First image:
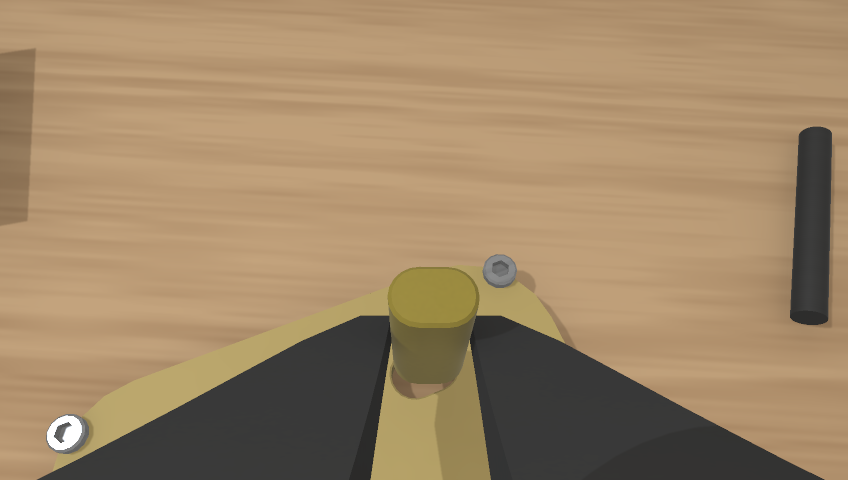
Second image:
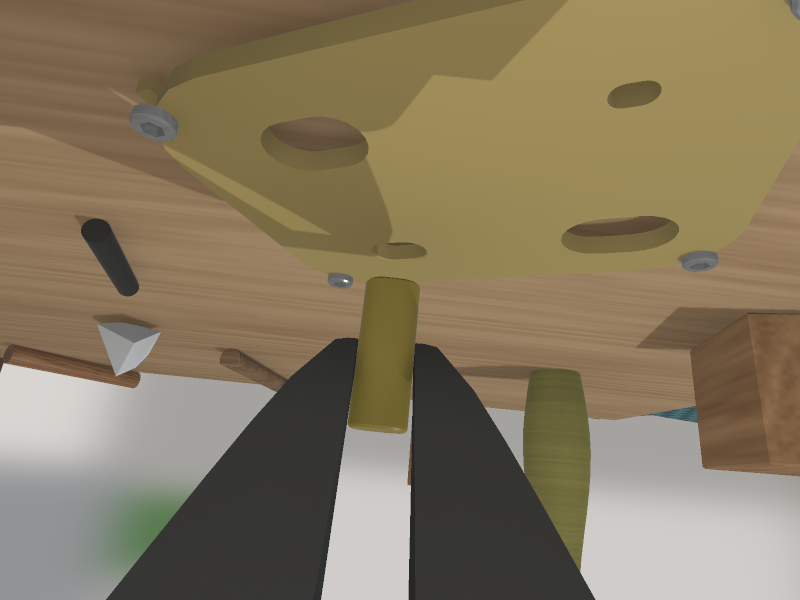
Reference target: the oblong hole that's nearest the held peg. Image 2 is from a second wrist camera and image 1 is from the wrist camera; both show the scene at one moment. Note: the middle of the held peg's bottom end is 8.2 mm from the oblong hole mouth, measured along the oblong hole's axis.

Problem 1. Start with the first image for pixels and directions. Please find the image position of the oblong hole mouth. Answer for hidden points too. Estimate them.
[424, 369]

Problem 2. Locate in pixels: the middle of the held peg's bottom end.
[428, 360]

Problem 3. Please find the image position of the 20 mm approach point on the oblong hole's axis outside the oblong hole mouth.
[425, 336]

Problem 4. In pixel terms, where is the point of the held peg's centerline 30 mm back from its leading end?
[433, 301]

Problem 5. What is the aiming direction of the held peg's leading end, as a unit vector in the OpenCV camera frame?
[-0.03, 0.43, 0.90]

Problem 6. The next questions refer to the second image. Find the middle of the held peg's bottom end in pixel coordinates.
[393, 284]

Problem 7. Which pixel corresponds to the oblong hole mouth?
[399, 252]

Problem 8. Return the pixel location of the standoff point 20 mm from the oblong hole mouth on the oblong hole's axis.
[391, 335]

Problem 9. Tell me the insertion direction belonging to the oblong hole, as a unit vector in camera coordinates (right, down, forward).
[0.08, -0.94, 0.33]

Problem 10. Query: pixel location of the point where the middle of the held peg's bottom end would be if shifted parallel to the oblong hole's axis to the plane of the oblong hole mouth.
[396, 251]

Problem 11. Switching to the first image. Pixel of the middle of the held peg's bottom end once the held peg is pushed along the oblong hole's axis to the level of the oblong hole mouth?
[427, 372]

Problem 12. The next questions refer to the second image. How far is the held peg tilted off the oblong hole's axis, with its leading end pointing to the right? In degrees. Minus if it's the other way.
1

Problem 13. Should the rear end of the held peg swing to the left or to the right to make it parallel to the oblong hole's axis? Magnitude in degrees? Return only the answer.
Right, 1°

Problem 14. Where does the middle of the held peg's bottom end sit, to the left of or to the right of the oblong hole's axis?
Left

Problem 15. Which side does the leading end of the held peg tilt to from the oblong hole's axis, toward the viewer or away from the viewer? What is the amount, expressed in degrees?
Away, 1°

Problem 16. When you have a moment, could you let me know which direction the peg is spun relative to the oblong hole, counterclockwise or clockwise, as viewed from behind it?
Clockwise

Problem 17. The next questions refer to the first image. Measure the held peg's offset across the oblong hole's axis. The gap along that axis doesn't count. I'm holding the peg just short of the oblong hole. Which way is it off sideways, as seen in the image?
Right.
